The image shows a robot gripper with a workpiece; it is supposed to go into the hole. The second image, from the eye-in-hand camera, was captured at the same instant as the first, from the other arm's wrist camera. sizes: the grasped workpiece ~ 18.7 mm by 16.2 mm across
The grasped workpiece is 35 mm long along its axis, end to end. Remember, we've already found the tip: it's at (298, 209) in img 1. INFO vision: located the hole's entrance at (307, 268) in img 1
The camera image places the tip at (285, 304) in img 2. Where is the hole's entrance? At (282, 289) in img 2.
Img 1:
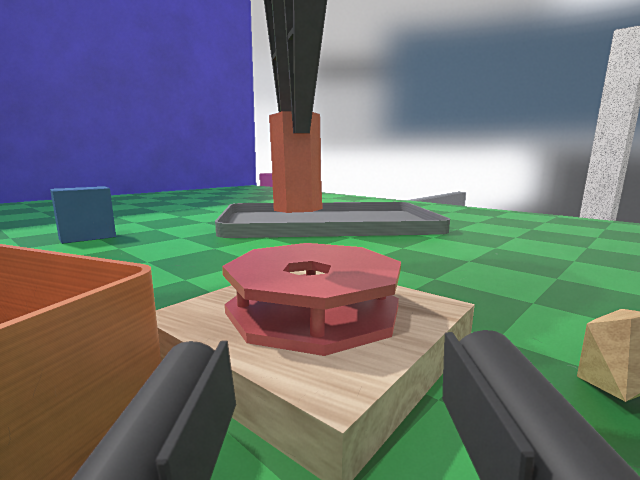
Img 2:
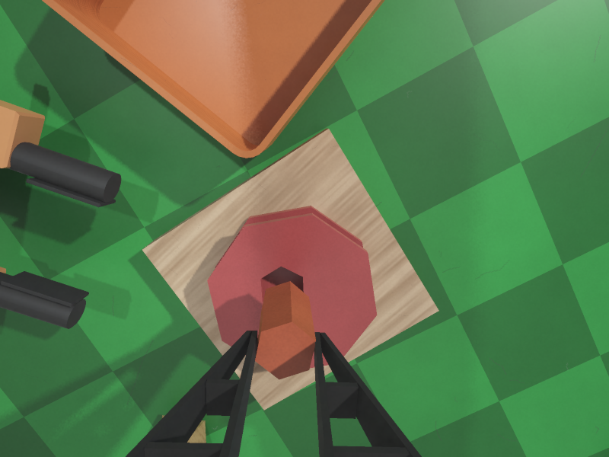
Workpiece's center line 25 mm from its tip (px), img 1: (295, 142)
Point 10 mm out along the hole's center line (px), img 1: (307, 243)
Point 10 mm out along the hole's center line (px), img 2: (281, 298)
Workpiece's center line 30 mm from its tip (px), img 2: (285, 343)
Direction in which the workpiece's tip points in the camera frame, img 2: [-0.05, -0.21, 0.98]
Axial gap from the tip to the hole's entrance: 23 mm
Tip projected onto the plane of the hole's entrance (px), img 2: (286, 282)
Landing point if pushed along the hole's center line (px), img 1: (298, 267)

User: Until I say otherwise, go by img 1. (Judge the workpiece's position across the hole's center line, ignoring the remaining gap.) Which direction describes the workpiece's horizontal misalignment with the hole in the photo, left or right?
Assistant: Left

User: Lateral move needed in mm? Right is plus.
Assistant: 4 mm

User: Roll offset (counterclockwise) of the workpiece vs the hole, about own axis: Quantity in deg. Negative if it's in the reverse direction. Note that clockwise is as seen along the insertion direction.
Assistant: -15

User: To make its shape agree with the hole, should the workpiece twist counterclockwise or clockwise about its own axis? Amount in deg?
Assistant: Counterclockwise, 15 degrees

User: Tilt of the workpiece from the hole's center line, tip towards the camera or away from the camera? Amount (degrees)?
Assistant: Towards, 2 degrees

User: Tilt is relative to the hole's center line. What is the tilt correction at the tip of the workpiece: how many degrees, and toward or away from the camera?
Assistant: 2° away from the camera

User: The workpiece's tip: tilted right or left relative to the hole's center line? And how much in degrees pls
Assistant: Right, 2 degrees

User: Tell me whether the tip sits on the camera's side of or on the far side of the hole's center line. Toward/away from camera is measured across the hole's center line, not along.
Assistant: Far side

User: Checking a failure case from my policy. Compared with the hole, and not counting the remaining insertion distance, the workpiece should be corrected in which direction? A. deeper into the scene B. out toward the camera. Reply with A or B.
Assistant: B
